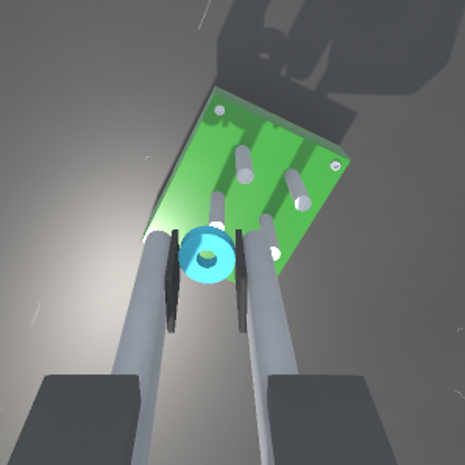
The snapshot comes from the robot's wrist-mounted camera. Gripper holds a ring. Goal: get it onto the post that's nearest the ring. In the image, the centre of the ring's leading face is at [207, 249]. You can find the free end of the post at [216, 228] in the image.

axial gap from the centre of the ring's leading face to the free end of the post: 20 mm
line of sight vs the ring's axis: 34.6°
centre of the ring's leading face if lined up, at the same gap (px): [215, 256]
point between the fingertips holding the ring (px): [207, 253]
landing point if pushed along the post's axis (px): [209, 222]
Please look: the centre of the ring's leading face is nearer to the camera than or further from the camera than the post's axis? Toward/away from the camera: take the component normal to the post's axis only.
nearer
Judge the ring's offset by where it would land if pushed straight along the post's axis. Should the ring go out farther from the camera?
Yes
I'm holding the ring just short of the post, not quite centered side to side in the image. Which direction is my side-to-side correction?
Rightward.
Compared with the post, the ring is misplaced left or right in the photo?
Left
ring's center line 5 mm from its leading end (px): [206, 258]
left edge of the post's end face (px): [208, 228]
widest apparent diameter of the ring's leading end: 55 px
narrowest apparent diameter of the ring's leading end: 47 px
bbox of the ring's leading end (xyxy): [180, 225, 235, 273]
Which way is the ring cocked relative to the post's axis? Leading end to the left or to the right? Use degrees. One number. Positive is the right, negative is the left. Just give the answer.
+2.3
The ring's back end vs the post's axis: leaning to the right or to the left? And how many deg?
left, 2.3°
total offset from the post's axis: 4 mm
